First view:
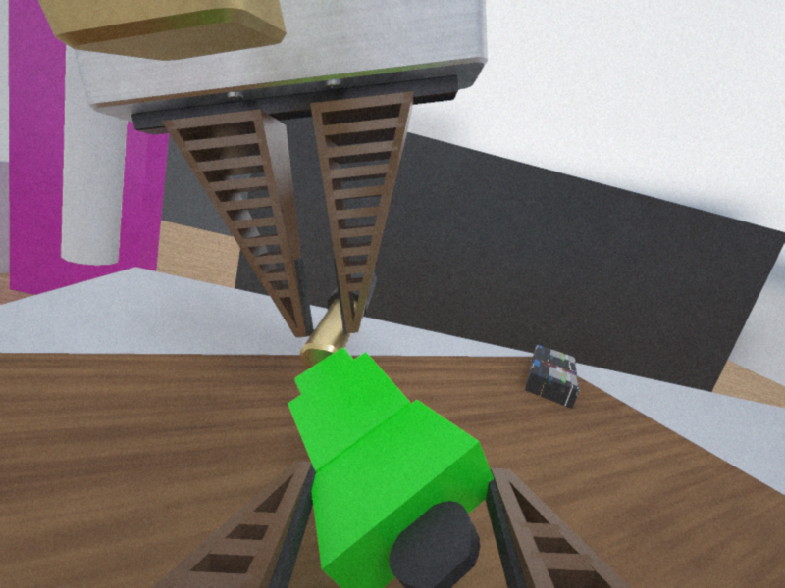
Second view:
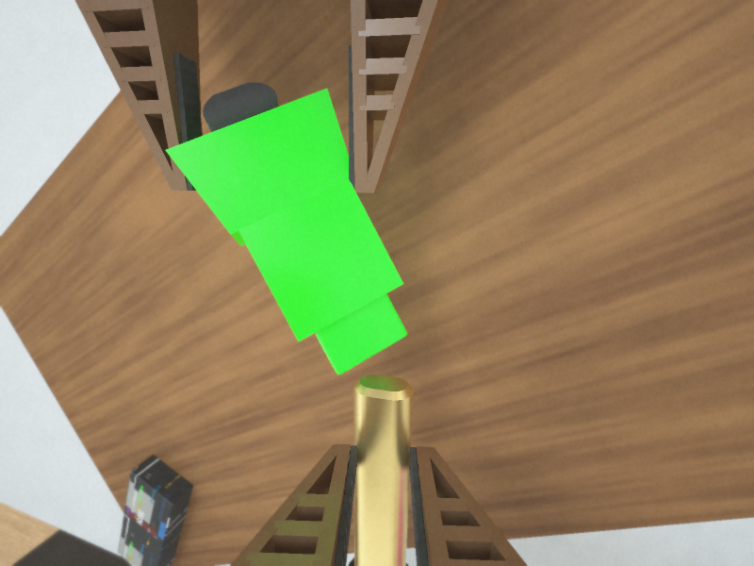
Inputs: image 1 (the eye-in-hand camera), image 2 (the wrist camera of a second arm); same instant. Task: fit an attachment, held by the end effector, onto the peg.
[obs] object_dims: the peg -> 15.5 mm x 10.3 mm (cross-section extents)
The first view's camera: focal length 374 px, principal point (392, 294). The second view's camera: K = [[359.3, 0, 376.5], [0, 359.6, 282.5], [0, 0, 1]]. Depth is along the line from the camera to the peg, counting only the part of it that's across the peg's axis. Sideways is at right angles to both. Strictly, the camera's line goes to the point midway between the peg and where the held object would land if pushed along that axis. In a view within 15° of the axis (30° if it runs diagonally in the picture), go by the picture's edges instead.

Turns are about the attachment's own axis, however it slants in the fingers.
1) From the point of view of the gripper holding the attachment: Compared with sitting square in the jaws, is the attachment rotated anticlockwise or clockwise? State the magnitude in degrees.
23 deg anticlockwise
